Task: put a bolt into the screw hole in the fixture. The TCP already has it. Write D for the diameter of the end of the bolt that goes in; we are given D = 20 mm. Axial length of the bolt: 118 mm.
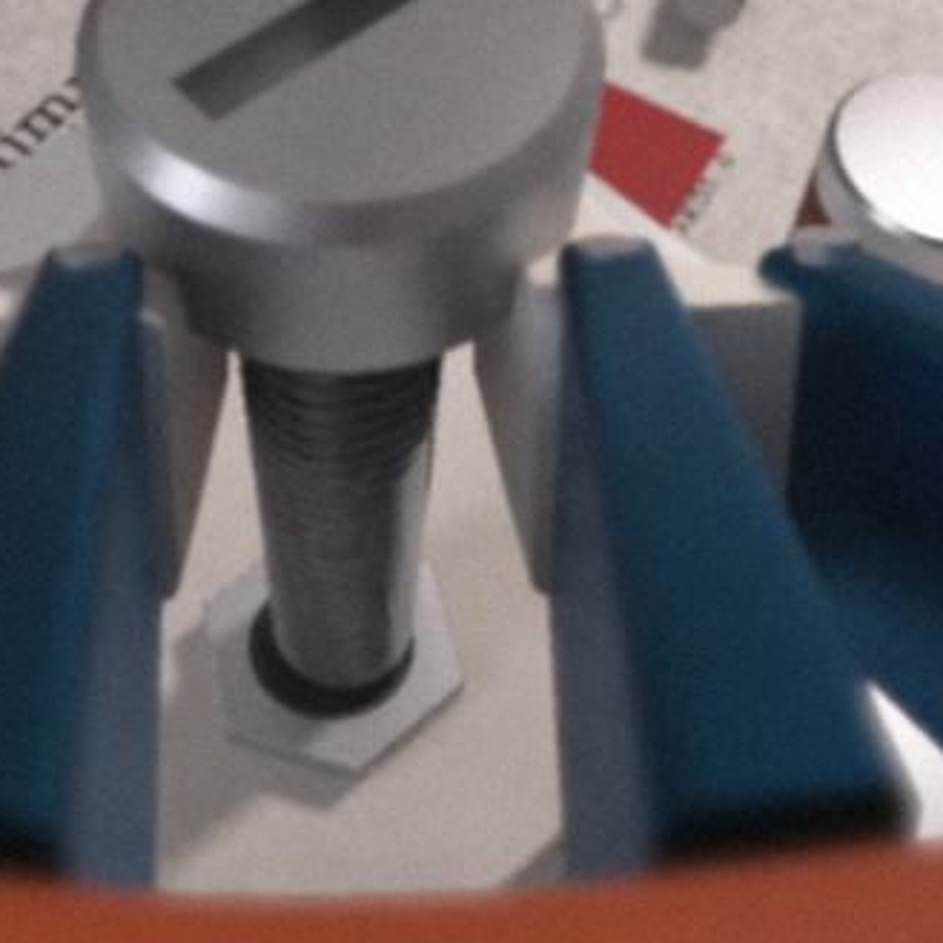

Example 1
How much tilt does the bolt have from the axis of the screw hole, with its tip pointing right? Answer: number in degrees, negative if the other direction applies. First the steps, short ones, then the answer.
Tip at [343, 625]
50 mm back along its center line: [342, 466]
If it were straight, that would be at [336, 458]
The difference has a component of 5.0 px right
At about 9.15 px/mm, that's 5.0 / 9.15 = 0.5 mm
Its top leans asin(0.5 / 50) = 1° that way, so its tip points left
=> -1

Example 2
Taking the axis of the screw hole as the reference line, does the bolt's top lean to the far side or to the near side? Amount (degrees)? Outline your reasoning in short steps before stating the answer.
If it were straight, the bolt would be seen about 22° from end-on
It's seen about 21° from end-on
Its top leans 22 - 21 = 1° to the near side, so its tip points to the far side
=> Near side, 1°

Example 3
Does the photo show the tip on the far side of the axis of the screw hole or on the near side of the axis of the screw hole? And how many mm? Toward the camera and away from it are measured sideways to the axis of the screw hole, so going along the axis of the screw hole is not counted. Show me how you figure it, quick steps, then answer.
Tip at [343, 625], screw hole at [331, 643]
Gap along the axis ≈ 0.4 mm
Pushed straight in, it lands at [343, 626]
Its miss has a component of 17.4 px to the far side
Scale that way ≈ 6.45 px/mm
Offset = 17.4 / 6.45 = 2.7 mm
=> Far side, 2.7 mm

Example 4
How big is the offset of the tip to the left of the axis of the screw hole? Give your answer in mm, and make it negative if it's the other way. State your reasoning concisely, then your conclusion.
Tip at [343, 625], screw hole at [331, 643]
Gap along the axis ≈ 0.4 mm
Pushed straight in, it lands at [343, 626]
Its miss has a component of 12.5 px right
Scale that way ≈ 7.12 px/mm
Offset = 12.5 / 7.12 = 1.8 mm
=> -1.8
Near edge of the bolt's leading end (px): [346, 684]
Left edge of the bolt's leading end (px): [279, 627]
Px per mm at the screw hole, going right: 7.1
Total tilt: 1°
